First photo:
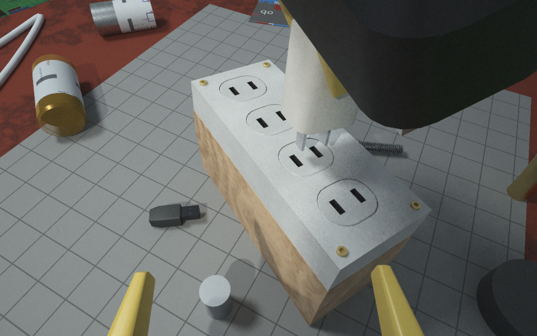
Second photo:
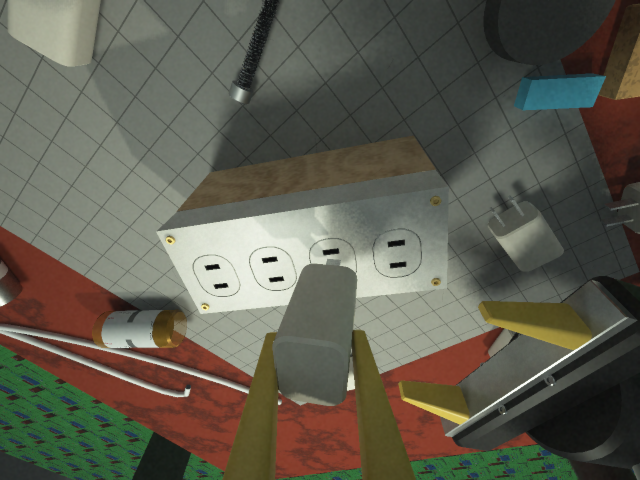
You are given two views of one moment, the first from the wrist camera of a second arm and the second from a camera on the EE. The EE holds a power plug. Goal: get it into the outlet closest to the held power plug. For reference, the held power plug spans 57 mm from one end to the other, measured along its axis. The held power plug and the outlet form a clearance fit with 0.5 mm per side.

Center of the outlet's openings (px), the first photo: (306, 156)
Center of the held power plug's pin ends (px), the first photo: (311, 144)
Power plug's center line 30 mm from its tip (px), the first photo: (322, 89)
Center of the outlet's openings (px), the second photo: (333, 262)
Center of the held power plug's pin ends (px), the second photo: (334, 271)
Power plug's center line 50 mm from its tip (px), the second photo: (313, 357)
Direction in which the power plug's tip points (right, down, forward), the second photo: [0.17, -0.48, 0.86]
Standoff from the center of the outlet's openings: 8.4 mm
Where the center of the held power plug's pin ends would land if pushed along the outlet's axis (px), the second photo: (334, 261)
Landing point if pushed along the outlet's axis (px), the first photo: (308, 156)
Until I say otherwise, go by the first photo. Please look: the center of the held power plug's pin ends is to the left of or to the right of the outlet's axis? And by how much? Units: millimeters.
Right, 0.9 mm
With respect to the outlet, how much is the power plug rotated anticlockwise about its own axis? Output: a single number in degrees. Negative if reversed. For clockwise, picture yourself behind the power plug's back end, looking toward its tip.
-11
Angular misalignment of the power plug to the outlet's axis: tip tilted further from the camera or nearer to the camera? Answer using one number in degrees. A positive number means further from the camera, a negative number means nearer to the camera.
-6
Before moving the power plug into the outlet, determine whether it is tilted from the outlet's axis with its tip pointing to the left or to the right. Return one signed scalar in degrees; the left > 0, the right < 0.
-2
